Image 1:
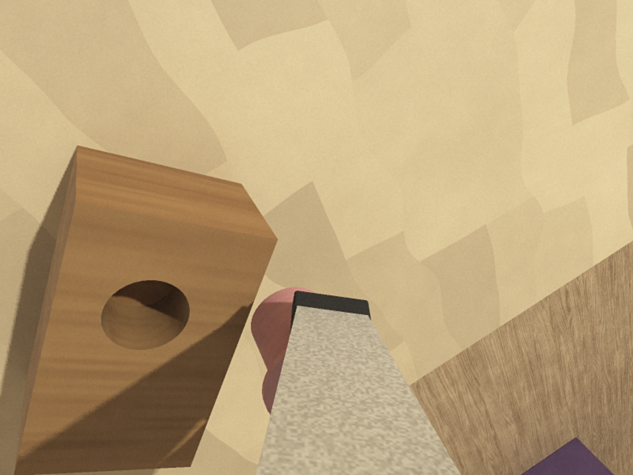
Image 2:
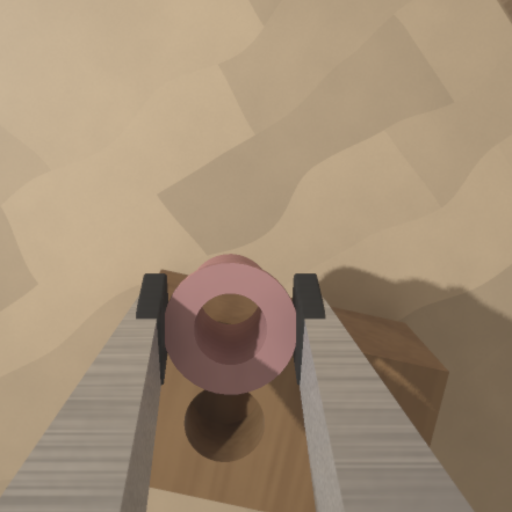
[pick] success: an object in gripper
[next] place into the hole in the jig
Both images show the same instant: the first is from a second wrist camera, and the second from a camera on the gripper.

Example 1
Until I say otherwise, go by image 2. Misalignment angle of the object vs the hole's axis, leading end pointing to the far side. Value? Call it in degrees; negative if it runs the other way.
0
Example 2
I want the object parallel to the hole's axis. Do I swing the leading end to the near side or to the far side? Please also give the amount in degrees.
0 deg
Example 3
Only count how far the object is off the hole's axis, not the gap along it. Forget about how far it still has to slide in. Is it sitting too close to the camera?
Yes
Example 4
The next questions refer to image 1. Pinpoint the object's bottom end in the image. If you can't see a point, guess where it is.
(287, 319)
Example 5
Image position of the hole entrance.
(146, 316)
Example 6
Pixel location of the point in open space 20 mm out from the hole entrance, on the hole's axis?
(154, 360)
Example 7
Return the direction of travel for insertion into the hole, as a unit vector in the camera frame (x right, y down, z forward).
[-0.37, -0.46, 0.81]
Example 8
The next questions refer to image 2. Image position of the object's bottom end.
(229, 294)
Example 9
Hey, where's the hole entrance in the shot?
(224, 423)
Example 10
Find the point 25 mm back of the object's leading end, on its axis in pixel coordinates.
(230, 323)
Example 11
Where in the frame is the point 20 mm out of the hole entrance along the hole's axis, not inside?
(224, 460)
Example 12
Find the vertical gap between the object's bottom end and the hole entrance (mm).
5.8 mm
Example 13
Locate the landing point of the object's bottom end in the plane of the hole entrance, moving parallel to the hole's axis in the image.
(229, 289)
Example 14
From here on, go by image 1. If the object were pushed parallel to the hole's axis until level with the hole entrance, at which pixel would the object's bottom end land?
(282, 308)
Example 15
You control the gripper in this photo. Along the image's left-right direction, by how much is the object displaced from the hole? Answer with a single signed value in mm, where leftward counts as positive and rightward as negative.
-39.5 mm
